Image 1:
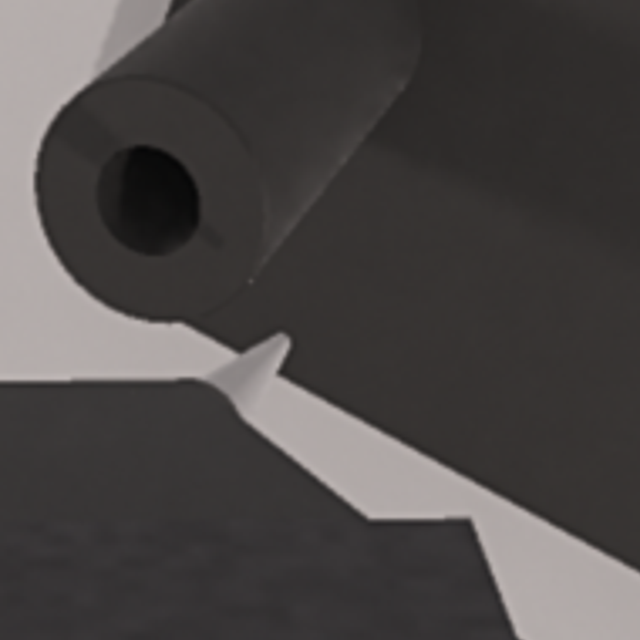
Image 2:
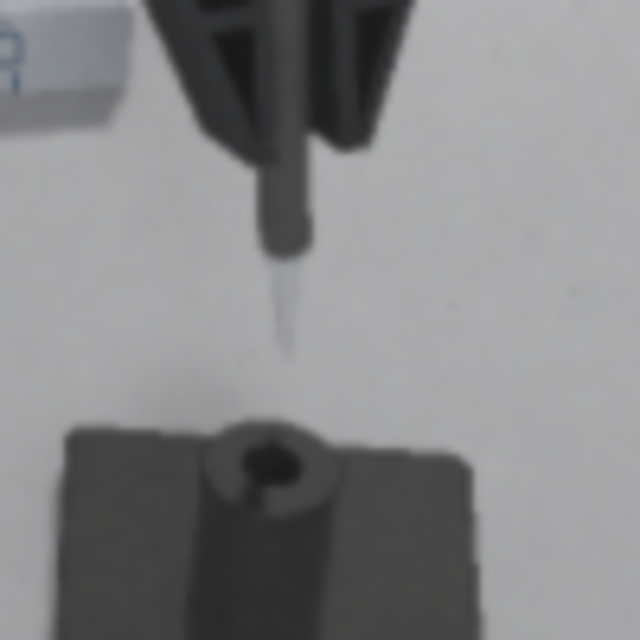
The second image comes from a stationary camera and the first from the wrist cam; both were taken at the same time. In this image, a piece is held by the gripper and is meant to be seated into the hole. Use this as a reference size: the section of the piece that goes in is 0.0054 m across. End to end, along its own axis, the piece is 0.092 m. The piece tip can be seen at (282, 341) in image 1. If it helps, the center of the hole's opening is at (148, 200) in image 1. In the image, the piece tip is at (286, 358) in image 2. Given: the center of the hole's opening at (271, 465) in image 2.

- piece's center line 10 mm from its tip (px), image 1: (242, 383)
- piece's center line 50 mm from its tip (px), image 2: (282, 74)
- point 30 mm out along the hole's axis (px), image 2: (292, 295)
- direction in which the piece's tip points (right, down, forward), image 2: [0.09, 0.79, 0.60]
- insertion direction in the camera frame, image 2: [-0.01, 0.81, 0.59]
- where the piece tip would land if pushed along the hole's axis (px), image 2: (282, 396)
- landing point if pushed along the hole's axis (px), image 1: (307, 306)

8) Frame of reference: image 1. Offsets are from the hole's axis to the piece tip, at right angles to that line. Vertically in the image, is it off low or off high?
Low

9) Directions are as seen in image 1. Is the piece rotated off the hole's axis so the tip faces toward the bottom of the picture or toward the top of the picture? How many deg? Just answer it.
down, 6°

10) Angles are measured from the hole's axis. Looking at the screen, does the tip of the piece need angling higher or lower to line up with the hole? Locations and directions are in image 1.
Higher
